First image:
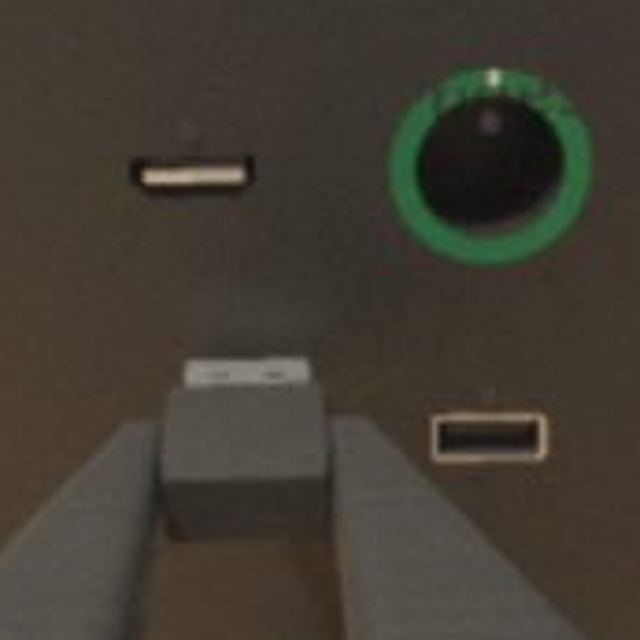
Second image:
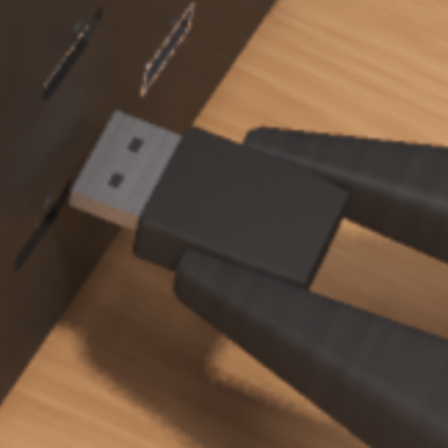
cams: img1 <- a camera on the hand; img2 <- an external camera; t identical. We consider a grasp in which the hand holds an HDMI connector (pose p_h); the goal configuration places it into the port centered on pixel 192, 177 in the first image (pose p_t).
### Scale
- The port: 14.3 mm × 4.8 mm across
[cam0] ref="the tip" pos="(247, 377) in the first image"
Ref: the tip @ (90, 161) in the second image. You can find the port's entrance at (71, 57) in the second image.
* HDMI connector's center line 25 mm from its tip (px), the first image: (246, 485)
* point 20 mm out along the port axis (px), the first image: (164, 235)
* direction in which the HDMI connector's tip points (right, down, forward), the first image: [-0.03, -0.35, 0.94]
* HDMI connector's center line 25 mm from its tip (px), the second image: (285, 238)
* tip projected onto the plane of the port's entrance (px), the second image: (70, 151)
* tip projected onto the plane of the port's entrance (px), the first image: (249, 367)
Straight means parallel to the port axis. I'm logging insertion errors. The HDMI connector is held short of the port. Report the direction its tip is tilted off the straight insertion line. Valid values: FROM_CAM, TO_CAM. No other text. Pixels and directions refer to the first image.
FROM_CAM
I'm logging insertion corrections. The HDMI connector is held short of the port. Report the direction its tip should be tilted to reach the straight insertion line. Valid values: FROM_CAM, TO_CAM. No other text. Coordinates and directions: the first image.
TO_CAM
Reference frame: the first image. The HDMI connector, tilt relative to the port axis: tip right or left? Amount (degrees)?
left, 5 deg
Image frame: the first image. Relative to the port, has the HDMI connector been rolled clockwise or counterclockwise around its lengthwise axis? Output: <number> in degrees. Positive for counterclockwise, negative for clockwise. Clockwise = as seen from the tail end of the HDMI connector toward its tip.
-2
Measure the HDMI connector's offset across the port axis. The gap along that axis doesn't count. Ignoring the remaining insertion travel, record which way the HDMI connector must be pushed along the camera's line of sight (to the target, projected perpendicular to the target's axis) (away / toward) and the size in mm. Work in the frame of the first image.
Toward, 20 mm
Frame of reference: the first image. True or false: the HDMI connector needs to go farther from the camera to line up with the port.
False
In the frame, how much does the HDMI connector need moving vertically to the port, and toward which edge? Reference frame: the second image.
10 mm, toward the top edge
